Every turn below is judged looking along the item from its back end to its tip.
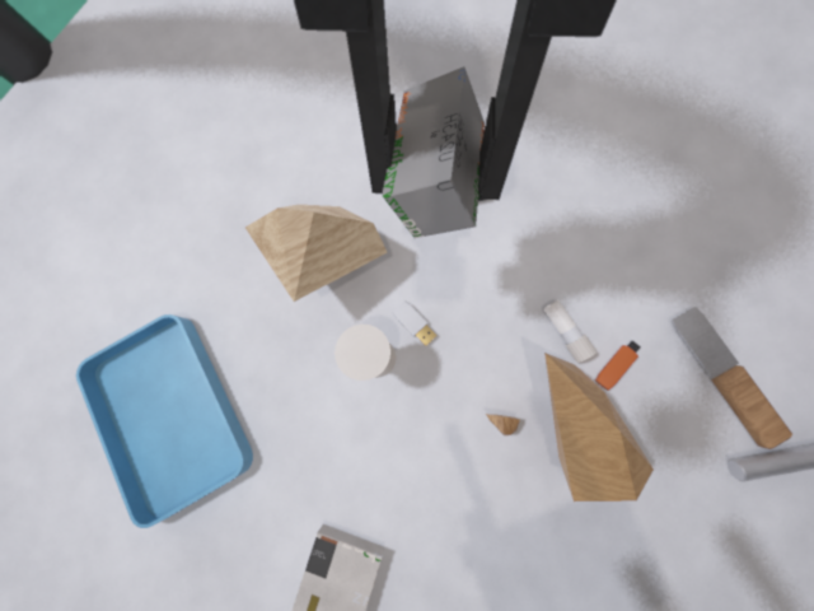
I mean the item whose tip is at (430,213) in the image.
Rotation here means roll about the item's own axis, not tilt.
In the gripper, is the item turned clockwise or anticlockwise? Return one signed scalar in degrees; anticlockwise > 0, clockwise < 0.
-26
